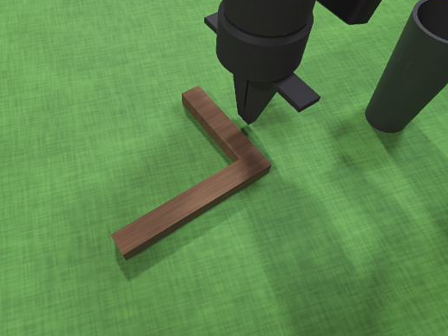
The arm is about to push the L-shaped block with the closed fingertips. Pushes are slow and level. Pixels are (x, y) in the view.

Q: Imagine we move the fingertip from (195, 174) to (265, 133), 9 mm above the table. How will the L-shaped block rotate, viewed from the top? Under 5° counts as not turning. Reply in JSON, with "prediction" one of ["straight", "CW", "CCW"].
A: {"prediction": "straight"}

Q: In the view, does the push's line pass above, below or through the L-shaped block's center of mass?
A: Through it

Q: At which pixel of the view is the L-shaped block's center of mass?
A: (204, 169)
